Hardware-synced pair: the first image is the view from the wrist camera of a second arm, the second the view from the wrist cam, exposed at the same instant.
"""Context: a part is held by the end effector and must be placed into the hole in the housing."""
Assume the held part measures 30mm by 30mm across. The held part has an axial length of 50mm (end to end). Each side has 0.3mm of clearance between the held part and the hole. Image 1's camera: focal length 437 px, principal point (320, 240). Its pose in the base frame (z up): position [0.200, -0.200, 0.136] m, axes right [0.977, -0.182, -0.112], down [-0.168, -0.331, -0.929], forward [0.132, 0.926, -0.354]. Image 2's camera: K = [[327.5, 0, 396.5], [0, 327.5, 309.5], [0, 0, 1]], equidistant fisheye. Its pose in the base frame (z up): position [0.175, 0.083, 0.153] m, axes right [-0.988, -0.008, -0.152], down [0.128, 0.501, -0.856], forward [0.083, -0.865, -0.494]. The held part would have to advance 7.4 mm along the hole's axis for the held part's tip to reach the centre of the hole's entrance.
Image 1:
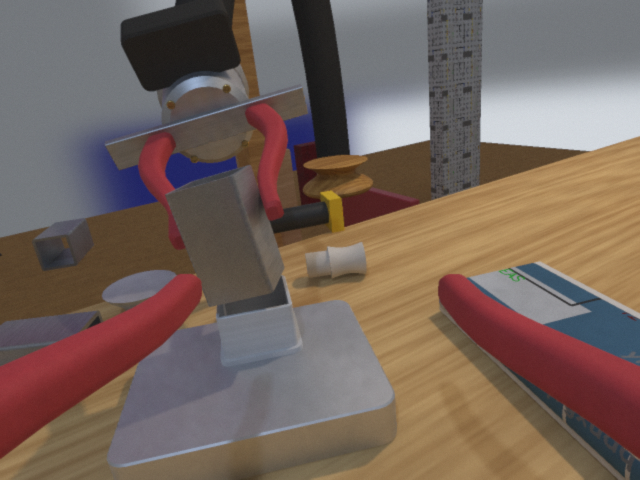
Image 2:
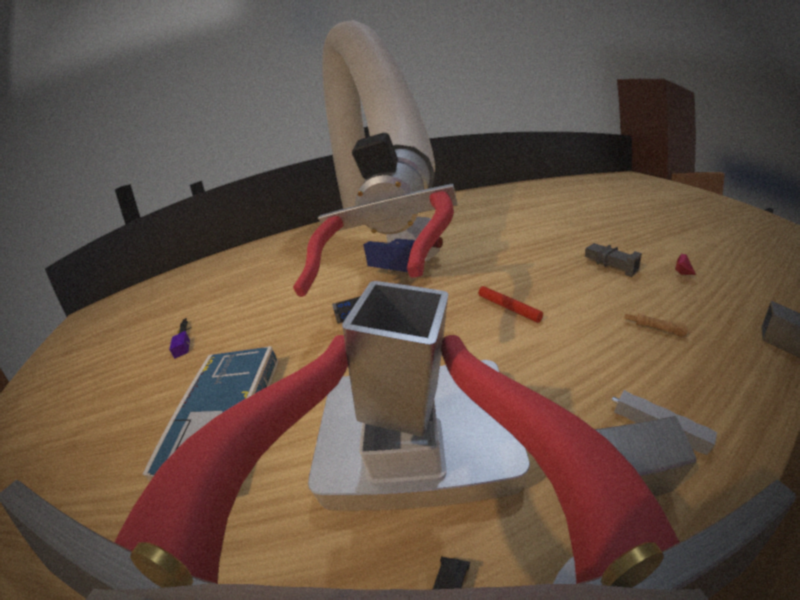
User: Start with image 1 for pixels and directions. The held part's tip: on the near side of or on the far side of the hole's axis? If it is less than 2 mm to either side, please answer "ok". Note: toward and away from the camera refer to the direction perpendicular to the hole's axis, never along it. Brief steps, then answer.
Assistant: Image 1: tip at (248, 285), hole at (252, 294)
Image 2: tip at (398, 402), hole at (398, 421)
Let g be the gap along the axis, d the offset away from image 1's camera, and s the offset to the right in image 1
s ≈ -1.1 mm
In image 1 it looks 4.4 mm out along the axis: 0.9 g + 0.44 d = 4.4
In image 2 it looks 8.5 mm out along the axis: 0.66 g - 0.75 d + 0.1 s = 8.5
Solving: g = 7.3 mm, d = -5.0 mm
Final answer: Near side

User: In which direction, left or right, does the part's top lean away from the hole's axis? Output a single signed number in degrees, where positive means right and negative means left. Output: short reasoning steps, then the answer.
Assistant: Tip at (248, 285)
50 mm back along its center line: (210, 179)
If it were straight, that would be at (228, 177)
The difference has a component of 18.0 px left
At about 2.45 px/mm, that's 18.0 / 2.45 = 7.3 mm
Its top leans asin(7.3 / 50) = 8° that way, so its tip points right
Final answer: -8

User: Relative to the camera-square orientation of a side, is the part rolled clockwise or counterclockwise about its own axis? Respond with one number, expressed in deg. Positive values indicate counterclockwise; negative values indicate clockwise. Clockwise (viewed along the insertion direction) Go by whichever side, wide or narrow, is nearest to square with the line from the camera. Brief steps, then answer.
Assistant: Across its tip, its midline runs from (218, 292) to (279, 278)
Square to the camera, that would run from (216, 297) to (279, 274)
So it's rolled about 22° clockwise
Final answer: -22

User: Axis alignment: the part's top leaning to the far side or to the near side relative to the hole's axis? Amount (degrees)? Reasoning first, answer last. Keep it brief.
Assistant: If it were straight, the part would be seen about 65° from end-on
It's seen about 71° from end-on
Its top leans 71 - 65 = 6° to the far side, so its tip points to the near side
Final answer: 6° to the far side

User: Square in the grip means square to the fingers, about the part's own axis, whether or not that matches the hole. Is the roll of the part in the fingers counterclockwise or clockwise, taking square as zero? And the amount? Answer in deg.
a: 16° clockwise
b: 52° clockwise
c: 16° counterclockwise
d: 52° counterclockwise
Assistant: a

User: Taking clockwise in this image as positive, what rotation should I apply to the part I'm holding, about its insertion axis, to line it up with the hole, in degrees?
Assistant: -16°

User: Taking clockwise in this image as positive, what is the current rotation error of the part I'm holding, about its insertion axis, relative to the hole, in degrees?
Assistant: +16°

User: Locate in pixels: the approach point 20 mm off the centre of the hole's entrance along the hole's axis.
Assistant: (245, 255)

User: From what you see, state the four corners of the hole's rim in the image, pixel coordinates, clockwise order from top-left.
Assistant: (221, 286), (281, 275), (288, 303), (219, 317)

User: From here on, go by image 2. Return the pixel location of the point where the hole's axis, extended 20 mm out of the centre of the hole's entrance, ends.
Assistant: (391, 389)

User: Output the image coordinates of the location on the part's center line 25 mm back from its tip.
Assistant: (398, 362)

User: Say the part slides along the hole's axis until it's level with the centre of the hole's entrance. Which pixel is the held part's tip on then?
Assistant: (400, 413)

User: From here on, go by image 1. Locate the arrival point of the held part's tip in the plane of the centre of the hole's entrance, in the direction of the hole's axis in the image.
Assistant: (251, 300)

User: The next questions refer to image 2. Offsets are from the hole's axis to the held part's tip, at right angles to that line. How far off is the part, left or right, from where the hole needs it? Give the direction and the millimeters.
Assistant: 1.7 mm right
